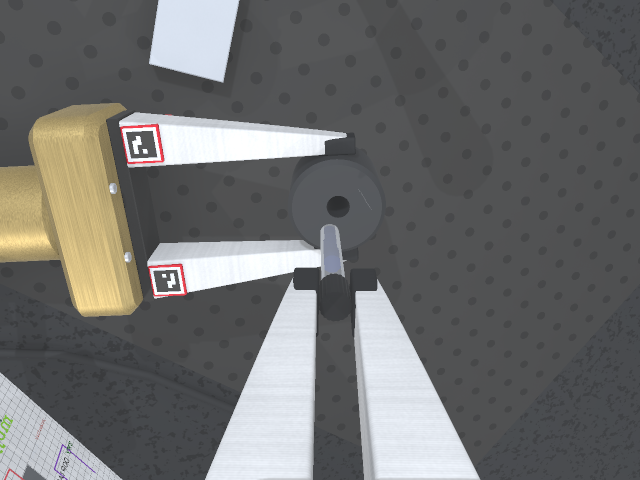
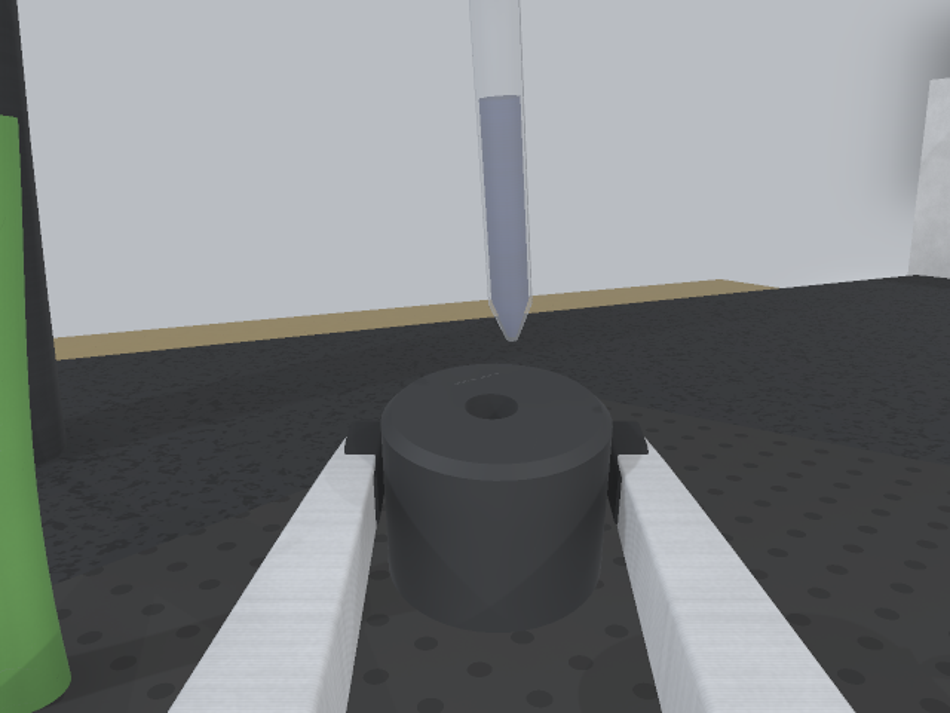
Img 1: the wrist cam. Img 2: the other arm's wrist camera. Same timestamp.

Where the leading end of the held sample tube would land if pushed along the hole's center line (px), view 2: (510, 417)
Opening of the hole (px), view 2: (491, 406)

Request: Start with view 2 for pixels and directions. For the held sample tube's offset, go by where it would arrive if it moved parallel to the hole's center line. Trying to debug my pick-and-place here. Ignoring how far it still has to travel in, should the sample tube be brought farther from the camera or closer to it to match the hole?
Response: Farther

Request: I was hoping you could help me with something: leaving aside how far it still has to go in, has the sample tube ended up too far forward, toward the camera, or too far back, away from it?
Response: forward
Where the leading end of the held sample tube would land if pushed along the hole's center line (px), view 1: (328, 214)

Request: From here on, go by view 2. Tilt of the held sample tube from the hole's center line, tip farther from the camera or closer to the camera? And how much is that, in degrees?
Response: 0.6° closer
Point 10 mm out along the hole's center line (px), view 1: (338, 214)
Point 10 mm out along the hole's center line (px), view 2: (492, 360)
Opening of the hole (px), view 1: (338, 206)
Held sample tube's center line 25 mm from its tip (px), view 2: (505, 206)
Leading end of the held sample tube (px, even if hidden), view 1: (329, 227)
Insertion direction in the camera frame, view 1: [0.00, -0.40, 0.92]
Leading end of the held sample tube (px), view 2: (512, 339)
